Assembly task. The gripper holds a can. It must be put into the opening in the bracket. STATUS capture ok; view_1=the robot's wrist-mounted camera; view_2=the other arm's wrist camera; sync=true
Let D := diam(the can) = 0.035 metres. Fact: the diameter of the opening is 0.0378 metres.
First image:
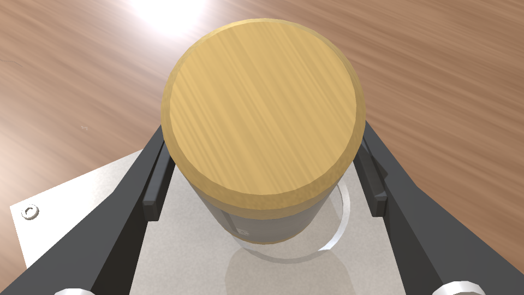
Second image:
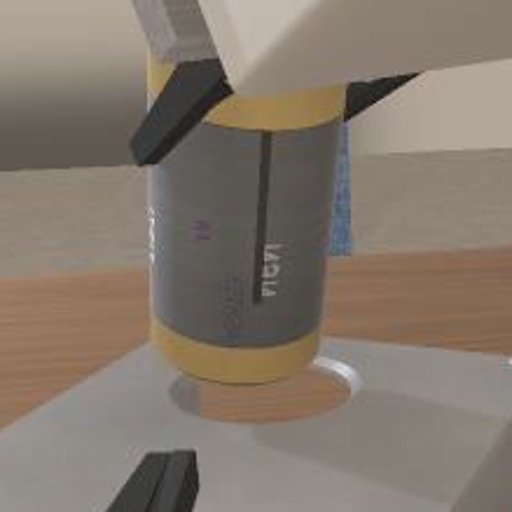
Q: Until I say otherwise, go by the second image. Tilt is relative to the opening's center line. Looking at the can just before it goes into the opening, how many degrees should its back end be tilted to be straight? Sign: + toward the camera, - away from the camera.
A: -12°

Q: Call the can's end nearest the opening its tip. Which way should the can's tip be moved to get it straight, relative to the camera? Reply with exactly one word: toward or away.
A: toward

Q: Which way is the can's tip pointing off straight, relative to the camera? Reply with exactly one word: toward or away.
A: away

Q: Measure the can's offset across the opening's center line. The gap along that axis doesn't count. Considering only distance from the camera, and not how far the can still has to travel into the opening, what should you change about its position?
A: Move it farther from the camera

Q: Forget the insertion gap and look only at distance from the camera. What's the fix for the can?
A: Move it away from the camera.

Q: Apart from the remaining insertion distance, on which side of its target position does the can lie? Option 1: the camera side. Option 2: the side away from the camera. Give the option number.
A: 1

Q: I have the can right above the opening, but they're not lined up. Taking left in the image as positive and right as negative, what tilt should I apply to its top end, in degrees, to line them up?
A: 7°

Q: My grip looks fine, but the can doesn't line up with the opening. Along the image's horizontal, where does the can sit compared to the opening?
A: To the left of it.
